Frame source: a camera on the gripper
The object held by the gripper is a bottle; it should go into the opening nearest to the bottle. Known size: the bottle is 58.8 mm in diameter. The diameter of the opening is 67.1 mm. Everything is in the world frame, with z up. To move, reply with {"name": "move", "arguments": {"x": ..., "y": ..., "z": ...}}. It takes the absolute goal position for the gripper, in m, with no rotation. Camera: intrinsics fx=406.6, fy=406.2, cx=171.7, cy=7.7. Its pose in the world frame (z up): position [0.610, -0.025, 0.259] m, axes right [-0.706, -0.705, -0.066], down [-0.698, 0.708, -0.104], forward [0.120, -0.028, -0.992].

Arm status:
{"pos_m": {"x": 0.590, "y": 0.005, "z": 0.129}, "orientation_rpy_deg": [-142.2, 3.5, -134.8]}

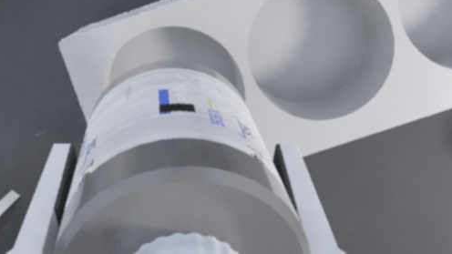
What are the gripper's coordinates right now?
{"x": 0.590, "y": 0.005, "z": 0.129}

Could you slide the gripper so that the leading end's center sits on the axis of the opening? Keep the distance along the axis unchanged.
{"name": "move", "arguments": {"x": 0.590, "y": 0.004, "z": 0.129}}

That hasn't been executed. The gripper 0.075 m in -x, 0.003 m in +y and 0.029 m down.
{"name": "move", "arguments": {"x": 0.515, "y": 0.008, "z": 0.100}}
